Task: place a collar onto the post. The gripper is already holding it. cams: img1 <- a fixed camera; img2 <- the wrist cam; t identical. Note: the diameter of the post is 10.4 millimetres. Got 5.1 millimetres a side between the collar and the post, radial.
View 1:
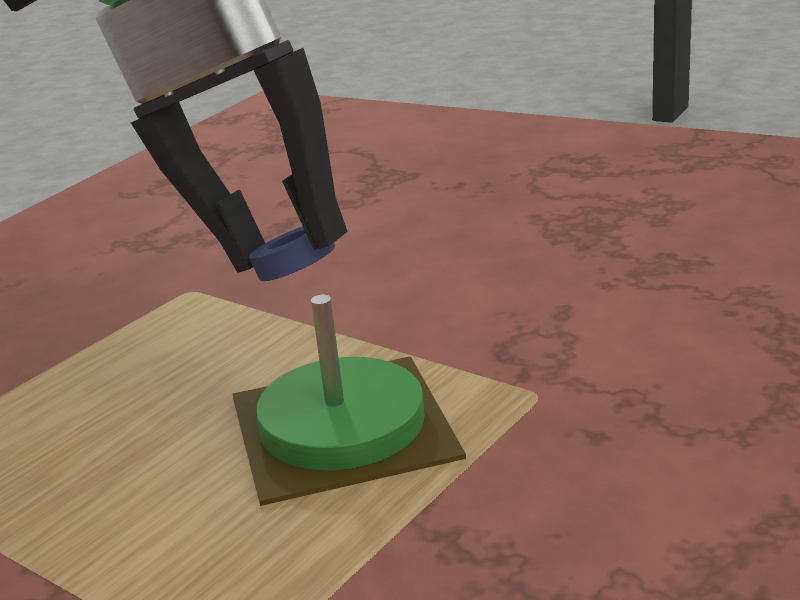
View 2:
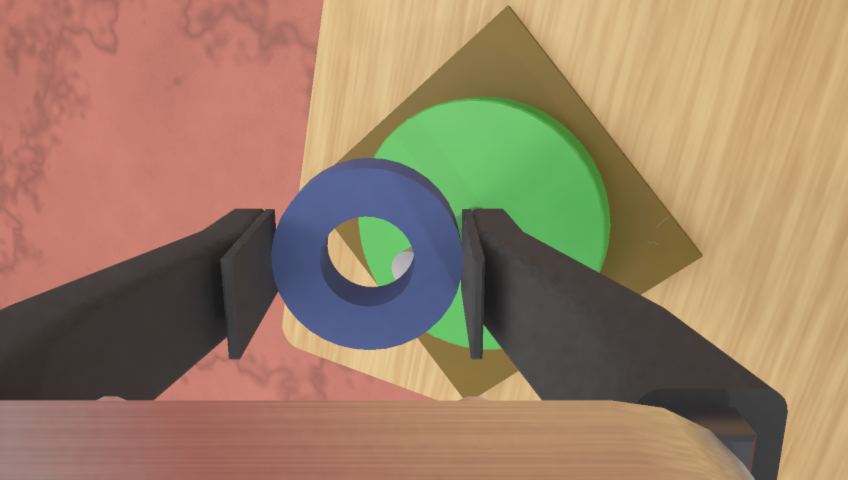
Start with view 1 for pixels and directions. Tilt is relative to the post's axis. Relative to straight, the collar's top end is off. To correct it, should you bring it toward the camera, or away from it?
toward
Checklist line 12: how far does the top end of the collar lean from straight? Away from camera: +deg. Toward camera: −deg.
13.2°
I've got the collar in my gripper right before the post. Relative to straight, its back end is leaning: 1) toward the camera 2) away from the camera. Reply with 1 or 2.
2
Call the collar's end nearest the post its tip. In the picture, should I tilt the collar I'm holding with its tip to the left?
Yes
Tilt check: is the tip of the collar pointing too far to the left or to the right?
right
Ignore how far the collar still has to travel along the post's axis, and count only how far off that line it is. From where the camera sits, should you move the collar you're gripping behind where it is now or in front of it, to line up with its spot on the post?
Behind
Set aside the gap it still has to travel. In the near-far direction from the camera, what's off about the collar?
It's too near the camera.
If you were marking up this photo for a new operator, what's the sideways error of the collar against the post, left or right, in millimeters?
Left, 9.3 mm
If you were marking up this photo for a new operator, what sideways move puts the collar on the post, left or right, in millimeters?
Right, 9.3 mm
